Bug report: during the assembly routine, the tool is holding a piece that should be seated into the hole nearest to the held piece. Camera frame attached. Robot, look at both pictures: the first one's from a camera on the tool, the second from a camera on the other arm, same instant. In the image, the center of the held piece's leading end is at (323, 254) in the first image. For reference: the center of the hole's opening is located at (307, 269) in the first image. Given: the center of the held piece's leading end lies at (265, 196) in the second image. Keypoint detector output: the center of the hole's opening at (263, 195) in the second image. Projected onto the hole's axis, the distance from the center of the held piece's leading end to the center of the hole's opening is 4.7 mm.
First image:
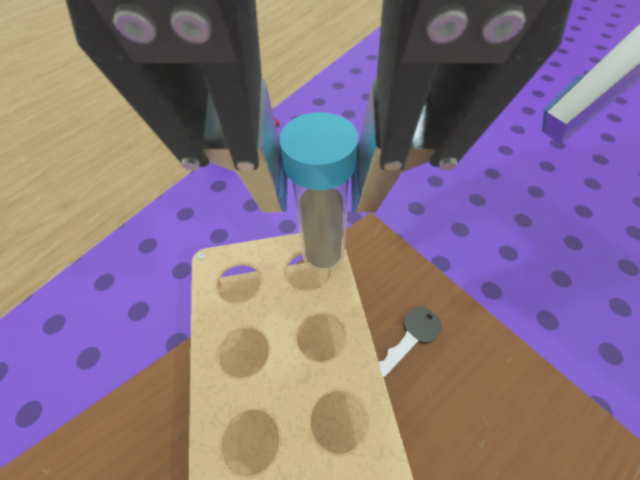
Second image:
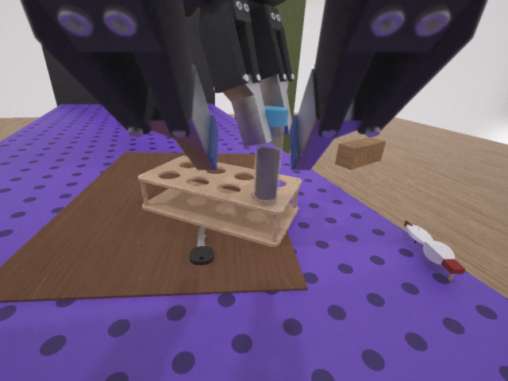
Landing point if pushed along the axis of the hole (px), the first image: (323, 258)
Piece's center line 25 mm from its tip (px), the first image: (322, 227)
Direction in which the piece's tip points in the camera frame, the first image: [0.03, 0.56, 0.83]
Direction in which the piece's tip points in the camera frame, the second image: [-0.05, 0.92, 0.40]
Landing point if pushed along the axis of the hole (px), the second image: (264, 201)
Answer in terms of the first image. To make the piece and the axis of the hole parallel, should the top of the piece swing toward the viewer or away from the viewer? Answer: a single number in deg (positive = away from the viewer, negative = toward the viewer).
+1
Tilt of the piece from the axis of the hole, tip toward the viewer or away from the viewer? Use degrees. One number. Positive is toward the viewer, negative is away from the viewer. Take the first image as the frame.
-1
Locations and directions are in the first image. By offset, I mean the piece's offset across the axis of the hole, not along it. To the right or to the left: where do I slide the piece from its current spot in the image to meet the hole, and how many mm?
To the left, 9.2 mm
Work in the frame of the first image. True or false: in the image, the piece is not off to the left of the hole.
True
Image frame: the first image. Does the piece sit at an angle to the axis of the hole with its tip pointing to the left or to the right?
Right
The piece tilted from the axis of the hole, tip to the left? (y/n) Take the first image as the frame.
No
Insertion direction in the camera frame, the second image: [-0.05, 0.90, 0.43]
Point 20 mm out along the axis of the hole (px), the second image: (264, 176)
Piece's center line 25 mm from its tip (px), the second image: (267, 171)
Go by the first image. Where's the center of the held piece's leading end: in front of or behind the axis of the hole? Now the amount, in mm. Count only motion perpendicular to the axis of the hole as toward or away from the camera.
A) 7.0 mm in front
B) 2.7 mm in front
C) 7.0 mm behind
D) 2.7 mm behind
C
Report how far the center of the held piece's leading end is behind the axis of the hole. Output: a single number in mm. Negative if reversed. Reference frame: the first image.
+7.0
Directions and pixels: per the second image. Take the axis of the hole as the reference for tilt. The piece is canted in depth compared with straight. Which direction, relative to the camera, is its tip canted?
Toward the camera
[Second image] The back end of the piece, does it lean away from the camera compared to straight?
Yes
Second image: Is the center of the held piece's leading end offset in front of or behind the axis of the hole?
In front
